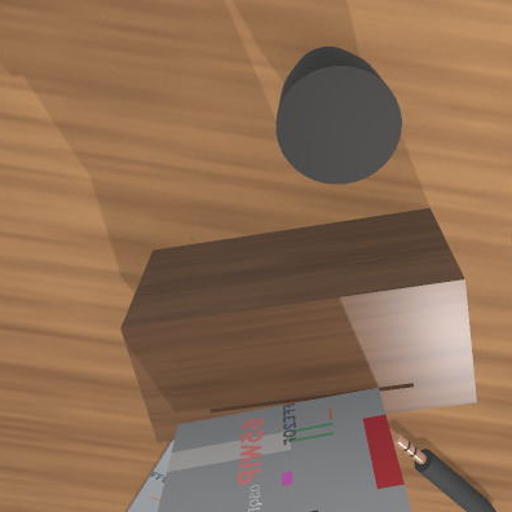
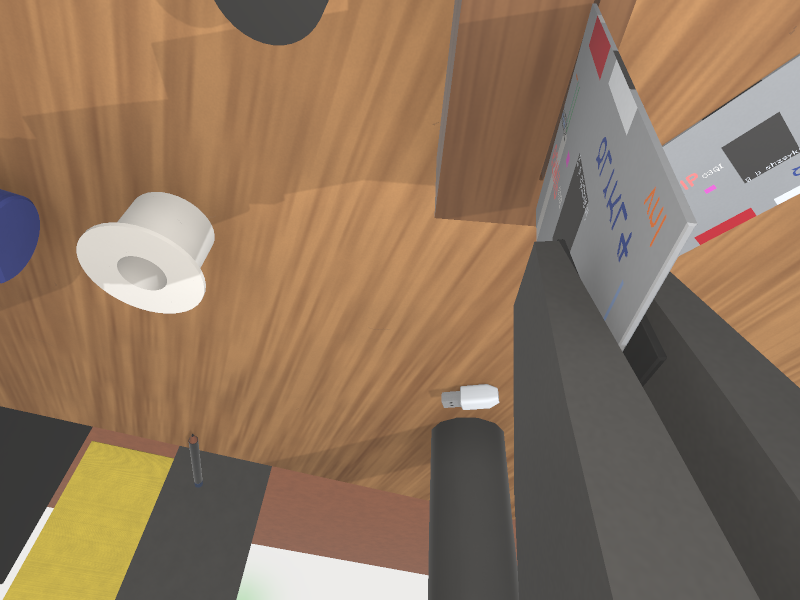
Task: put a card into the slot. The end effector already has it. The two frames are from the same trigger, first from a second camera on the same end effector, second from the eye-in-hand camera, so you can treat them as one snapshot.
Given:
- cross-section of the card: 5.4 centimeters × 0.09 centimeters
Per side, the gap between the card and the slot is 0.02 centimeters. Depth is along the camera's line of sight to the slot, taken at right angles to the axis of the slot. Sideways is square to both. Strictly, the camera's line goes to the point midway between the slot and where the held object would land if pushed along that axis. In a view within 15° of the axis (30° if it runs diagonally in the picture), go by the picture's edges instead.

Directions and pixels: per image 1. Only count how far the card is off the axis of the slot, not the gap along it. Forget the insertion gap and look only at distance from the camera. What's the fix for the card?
Move it toward the camera.
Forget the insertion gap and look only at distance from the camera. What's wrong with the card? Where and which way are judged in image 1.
Too far from the camera.
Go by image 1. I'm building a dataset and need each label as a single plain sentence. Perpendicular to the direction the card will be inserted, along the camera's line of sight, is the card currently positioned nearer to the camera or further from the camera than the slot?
It is positioned further from the camera.
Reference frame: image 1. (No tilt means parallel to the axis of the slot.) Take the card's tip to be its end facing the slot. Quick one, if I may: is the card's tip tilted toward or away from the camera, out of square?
Away
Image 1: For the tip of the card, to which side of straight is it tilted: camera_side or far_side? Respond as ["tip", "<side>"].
["tip", "far_side"]
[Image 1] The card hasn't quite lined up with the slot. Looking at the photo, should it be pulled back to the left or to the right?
It should be pulled back to the right.
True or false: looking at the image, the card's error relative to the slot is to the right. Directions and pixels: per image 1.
False
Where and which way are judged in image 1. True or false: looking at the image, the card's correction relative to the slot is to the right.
True
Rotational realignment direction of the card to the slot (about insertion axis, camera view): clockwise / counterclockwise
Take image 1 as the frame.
clockwise
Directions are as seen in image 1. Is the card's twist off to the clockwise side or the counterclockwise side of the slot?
counterclockwise
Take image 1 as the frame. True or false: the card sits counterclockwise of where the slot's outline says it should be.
True.
